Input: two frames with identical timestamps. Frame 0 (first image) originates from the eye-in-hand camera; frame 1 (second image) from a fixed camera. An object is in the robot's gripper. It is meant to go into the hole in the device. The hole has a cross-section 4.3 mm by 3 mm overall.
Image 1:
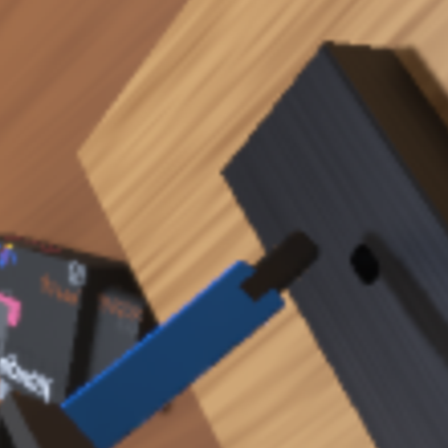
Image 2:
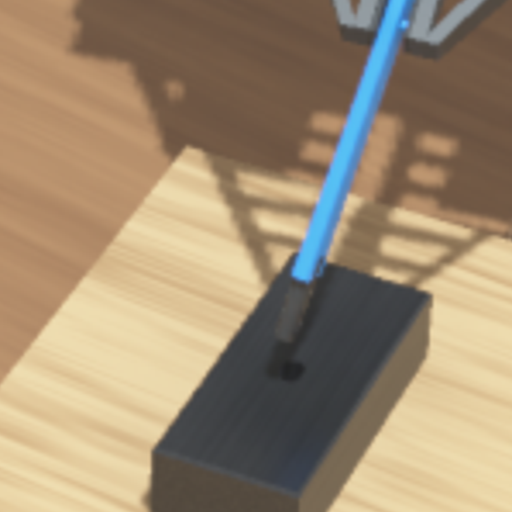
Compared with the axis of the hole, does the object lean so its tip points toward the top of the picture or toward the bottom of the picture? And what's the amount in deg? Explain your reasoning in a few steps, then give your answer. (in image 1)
Tip at (304, 246)
30 mm back along its center line: (115, 404)
If it were straight, that would be at (43, 246)
The difference has a component of 155.9 px toward the bottom of the picture
At about 12.27 px/mm, that's 155.9 / 12.27 = 12.7 mm
Its tail end leans asin(12.7 / 30) = 25° that way, so its tip points toward the top of the picture
=> 25° up
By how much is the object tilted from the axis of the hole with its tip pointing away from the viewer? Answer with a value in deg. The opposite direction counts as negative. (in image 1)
+12
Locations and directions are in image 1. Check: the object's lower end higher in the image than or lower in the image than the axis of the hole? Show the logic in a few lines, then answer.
Tip at (304, 246), hole at (365, 264)
Gap along the axis ≈ 7.2 mm
Pushed straight in, it lands at (355, 244)
Its miss has a component of 20.2 px toward the top of the picture
Scale that way ≈ 10.16 px/mm
Offset = 20.2 / 10.16 = 2.0 mm
=> higher
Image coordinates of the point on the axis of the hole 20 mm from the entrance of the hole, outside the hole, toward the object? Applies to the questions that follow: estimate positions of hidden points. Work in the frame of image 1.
(211, 269)
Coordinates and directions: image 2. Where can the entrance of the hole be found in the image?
(291, 371)
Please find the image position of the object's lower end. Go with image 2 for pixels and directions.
(284, 337)
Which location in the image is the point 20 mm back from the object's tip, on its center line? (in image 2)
(335, 191)
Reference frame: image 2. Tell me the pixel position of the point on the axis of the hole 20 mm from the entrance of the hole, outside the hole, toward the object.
(297, 247)
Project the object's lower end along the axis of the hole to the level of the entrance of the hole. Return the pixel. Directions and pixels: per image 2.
(282, 381)
